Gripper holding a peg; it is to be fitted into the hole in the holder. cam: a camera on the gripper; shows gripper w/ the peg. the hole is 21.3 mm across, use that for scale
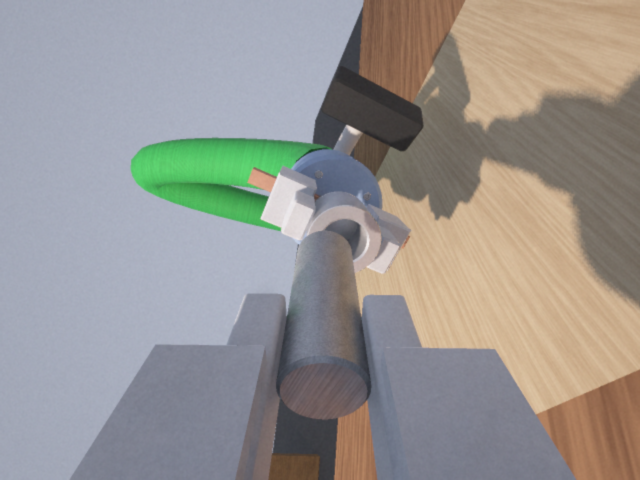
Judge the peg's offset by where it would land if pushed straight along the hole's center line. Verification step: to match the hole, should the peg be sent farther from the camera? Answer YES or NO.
YES

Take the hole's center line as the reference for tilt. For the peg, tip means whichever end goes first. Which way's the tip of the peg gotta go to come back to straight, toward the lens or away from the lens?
Away

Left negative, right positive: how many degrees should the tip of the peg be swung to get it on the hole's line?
-5.6°

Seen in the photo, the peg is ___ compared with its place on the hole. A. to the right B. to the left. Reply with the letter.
B

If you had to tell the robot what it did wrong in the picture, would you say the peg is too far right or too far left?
I'd say it's too far left.
